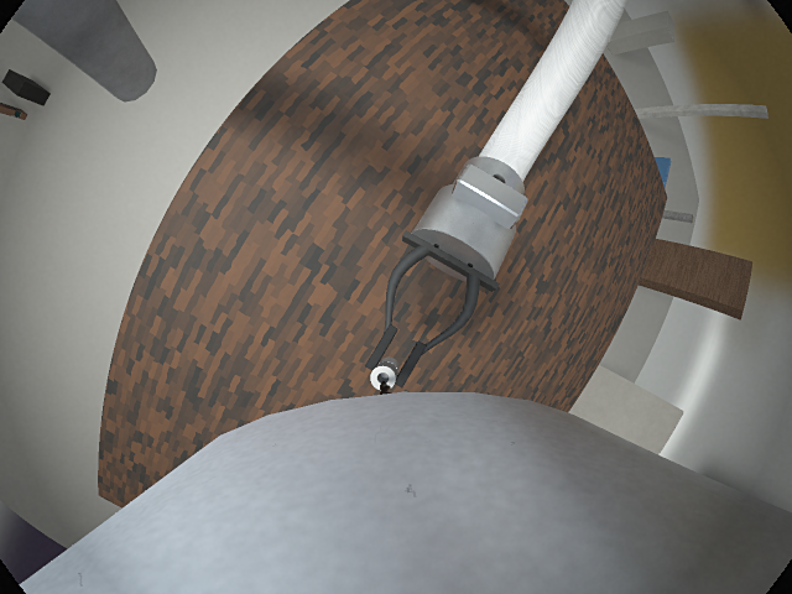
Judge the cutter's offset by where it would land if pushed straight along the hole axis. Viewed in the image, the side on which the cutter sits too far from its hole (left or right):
Right
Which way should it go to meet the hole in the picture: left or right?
Left
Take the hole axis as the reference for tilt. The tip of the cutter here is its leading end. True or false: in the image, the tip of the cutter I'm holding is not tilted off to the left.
False
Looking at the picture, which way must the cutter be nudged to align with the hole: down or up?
Up
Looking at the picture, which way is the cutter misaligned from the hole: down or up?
Down
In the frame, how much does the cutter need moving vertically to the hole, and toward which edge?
2.1 mm, toward the top edge
